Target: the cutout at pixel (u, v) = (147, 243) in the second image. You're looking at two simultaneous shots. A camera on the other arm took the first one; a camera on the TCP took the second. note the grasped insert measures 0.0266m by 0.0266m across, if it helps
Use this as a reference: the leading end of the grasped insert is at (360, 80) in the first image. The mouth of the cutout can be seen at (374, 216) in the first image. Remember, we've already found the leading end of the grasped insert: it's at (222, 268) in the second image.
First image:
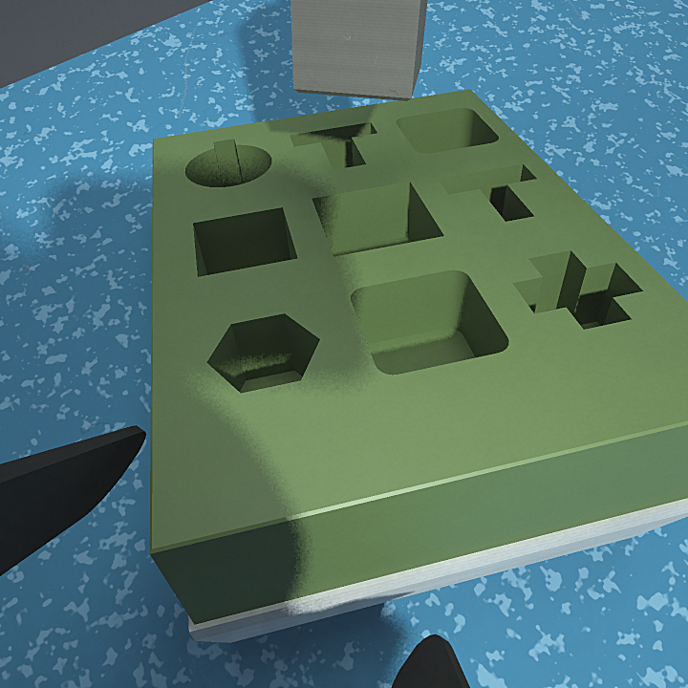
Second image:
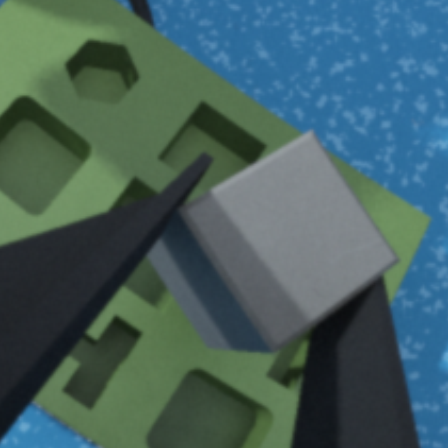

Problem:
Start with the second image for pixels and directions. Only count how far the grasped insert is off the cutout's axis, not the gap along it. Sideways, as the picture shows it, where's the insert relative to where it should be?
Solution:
Too far right
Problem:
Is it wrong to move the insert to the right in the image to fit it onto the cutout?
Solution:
Yes
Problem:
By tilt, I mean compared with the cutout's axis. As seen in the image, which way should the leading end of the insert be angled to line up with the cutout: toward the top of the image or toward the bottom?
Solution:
bottom
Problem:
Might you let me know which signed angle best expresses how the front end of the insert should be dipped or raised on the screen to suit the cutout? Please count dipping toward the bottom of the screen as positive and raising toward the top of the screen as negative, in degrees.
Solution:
+6°
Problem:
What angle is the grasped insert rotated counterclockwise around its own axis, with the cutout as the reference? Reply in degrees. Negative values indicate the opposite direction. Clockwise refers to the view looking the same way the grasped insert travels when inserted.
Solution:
-23
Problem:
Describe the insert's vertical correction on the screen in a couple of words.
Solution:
Move it up
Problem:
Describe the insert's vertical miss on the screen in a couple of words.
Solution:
Too far down
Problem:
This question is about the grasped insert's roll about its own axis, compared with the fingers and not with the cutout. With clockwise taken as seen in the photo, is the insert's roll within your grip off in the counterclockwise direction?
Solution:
No
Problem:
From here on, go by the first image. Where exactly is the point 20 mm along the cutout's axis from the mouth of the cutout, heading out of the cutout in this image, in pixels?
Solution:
(372, 139)
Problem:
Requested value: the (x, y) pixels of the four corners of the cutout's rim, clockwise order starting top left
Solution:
(311, 198), (409, 181), (444, 236), (333, 256)
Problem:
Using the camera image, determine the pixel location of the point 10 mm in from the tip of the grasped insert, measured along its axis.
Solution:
(362, 34)
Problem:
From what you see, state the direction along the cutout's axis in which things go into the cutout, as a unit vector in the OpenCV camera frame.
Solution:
[0.06, 0.71, 0.70]
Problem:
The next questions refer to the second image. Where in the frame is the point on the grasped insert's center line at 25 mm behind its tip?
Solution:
(249, 256)
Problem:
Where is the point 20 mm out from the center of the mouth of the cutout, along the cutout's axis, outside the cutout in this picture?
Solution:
(157, 223)
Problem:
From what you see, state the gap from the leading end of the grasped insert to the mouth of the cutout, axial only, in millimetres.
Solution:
26.4
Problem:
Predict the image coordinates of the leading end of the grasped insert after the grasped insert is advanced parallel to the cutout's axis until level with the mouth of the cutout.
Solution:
(200, 288)
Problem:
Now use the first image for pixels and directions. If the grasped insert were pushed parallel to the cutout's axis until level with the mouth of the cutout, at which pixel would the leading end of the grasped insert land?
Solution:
(364, 180)
